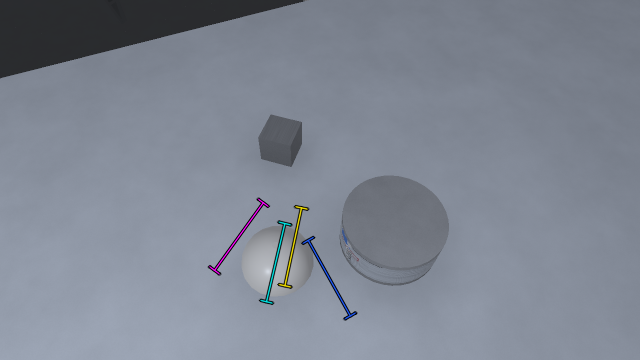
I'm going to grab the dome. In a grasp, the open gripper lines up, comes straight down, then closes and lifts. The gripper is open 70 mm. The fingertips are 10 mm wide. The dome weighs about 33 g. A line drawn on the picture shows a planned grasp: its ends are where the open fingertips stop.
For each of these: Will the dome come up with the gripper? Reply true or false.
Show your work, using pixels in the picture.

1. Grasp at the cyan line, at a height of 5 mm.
Open fingertips: [266, 301] and [284, 223]
Way in: clear.
The fingers overlap it by 24 mm from their tips.
Width at the pads: 57 mm
Once gripped, the pads press on it about 15° from head-on.
Weight: about 33 g
Center of mass: [277, 255], 1 mm horizontally from the middle of where it's gripped
The pads can hold that.
Answer: true
